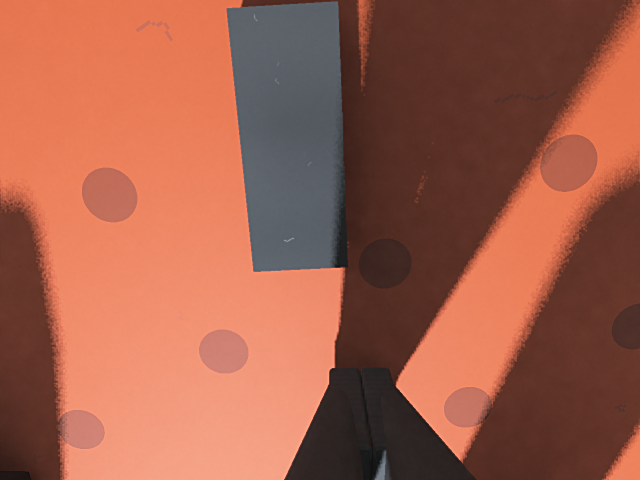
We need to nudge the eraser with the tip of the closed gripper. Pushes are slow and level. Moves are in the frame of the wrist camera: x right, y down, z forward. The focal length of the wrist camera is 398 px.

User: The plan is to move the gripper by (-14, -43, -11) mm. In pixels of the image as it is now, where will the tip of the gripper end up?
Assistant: (306, 239)

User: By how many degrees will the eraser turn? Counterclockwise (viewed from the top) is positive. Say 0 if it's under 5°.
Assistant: 0
